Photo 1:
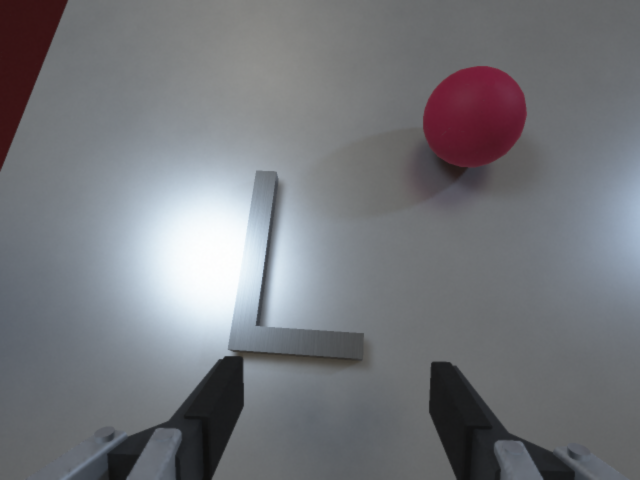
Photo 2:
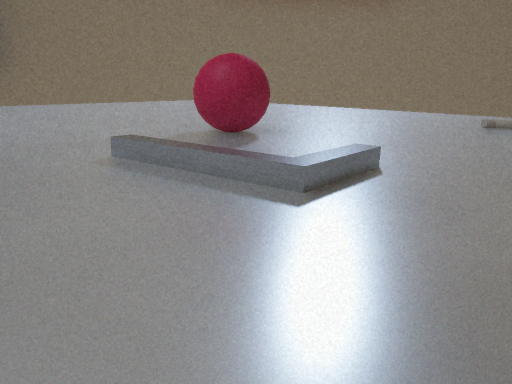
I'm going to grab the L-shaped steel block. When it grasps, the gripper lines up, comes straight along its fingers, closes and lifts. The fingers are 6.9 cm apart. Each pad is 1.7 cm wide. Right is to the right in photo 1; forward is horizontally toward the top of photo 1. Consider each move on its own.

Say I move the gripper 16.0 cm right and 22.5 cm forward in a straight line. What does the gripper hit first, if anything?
Nothing

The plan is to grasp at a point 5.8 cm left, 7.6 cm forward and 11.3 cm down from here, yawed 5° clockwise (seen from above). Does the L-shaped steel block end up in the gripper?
Yes

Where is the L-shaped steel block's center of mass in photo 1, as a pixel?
(272, 283)
